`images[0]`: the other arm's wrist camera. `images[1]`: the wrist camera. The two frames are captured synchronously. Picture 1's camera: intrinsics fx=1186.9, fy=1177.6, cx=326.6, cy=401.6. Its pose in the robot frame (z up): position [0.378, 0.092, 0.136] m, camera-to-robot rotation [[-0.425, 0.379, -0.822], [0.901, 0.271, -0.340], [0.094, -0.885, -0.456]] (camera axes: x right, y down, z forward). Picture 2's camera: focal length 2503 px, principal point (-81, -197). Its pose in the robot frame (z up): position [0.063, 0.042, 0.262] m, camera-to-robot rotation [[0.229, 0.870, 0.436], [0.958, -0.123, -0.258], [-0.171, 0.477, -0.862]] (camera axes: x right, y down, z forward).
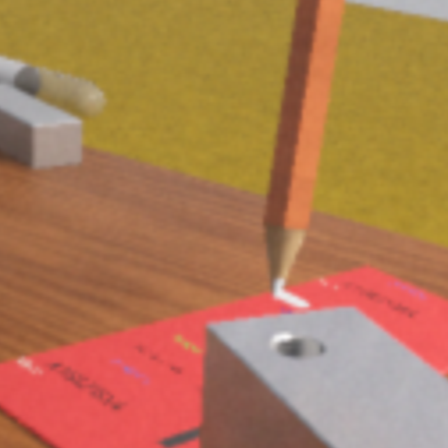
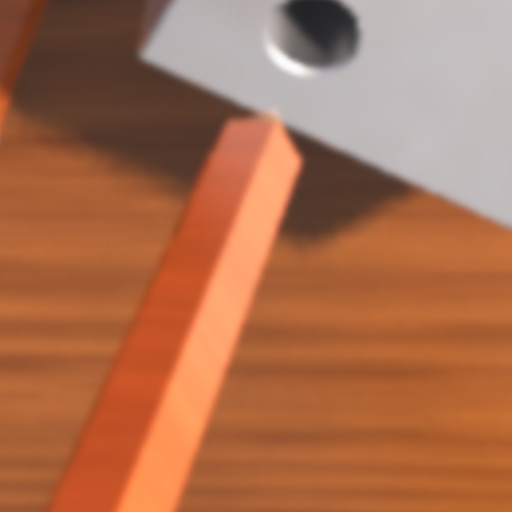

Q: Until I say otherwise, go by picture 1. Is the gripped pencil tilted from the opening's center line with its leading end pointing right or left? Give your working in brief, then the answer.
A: Leading end at (274, 296)
30 mm back along its center line: (301, 122)
If it were straight, that would be at (287, 126)
The difference has a component of 13.1 px right
At about 6.06 px/mm, that's 13.1 / 6.06 = 2.2 mm
Its tail end leans asin(2.2 / 30) = 4° that way, so its leading end points left
Final answer: Left

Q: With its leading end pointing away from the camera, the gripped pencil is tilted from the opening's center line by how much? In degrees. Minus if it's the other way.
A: -16
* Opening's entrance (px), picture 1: (298, 346)
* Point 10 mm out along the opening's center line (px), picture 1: (302, 294)
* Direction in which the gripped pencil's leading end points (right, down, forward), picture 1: [-0.16, 0.97, 0.20]
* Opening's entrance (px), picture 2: (313, 33)
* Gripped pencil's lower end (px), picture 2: (272, 113)
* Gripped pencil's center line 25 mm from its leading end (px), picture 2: (233, 209)
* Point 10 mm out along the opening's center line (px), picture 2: (310, 90)
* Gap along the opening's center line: 9.4 mm
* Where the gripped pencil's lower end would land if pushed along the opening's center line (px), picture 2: (277, 59)
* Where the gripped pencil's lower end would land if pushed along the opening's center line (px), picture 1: (270, 345)
